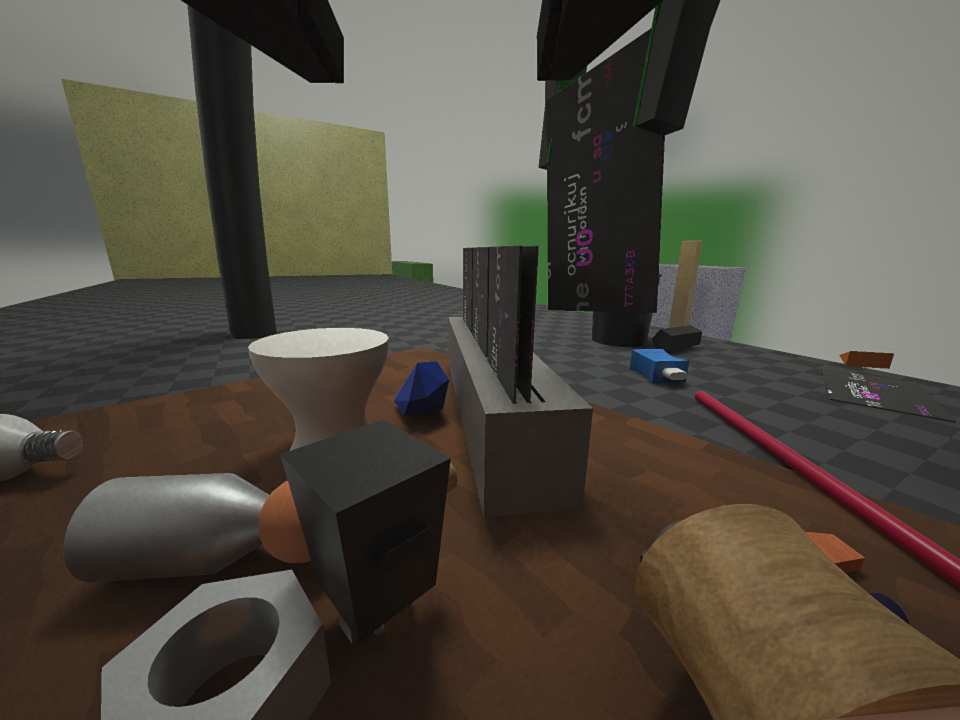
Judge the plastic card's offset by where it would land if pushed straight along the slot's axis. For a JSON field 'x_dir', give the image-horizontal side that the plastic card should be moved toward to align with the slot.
left
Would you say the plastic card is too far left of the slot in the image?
No
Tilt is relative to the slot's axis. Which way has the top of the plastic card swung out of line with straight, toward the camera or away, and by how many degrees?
Away from the camera, 5°
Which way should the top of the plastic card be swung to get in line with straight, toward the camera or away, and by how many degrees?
Toward the camera, 5°
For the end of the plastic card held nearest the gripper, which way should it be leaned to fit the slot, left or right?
right
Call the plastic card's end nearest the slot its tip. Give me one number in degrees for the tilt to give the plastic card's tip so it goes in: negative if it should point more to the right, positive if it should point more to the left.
+4°
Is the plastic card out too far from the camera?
Yes
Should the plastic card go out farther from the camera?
No
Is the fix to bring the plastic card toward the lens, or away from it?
Toward the lens, 5.5 mm.
